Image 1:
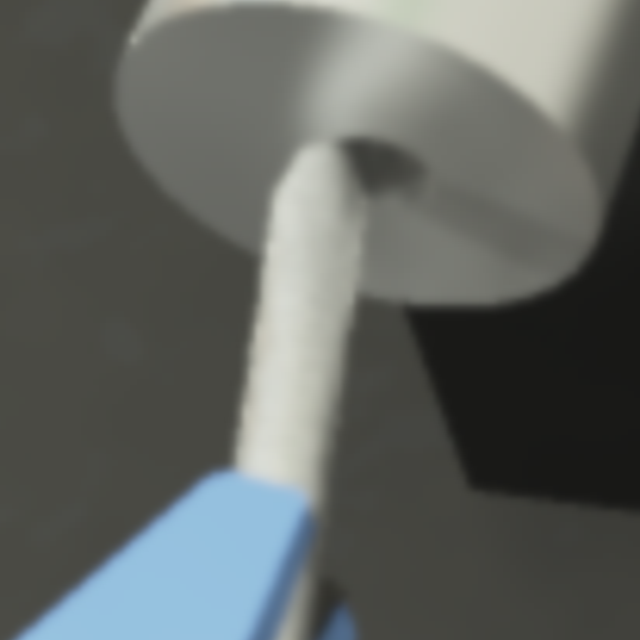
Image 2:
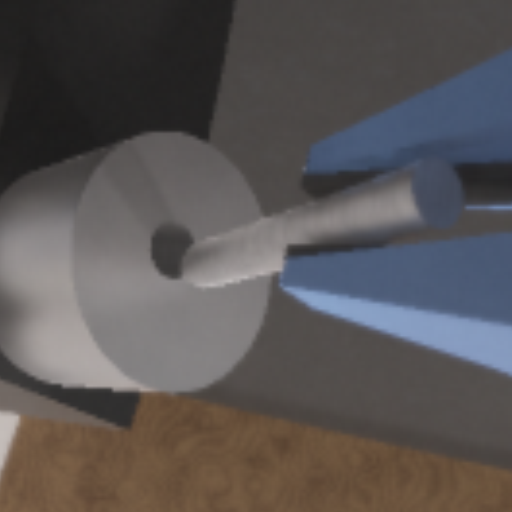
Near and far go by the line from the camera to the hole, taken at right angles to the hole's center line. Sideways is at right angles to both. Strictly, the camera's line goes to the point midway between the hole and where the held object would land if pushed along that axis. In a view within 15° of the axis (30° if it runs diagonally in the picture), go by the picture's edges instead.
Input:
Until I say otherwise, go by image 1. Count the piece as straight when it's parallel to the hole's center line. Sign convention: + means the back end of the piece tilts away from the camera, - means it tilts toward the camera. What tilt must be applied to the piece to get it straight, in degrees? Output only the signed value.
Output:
+9

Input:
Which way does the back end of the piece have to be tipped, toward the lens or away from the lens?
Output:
Away from the lens

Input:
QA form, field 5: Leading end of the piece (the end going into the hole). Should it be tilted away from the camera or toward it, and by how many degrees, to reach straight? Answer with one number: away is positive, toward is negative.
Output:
-9°

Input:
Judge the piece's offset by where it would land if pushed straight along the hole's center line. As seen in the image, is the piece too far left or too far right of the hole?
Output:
Too far left

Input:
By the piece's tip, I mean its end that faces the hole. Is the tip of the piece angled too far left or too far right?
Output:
Too far left
